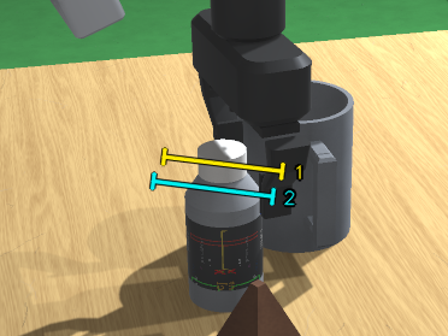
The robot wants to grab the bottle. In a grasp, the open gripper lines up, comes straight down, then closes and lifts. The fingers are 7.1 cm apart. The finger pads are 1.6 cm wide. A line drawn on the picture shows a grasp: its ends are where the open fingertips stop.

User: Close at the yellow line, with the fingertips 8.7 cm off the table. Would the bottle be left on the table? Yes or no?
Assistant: No
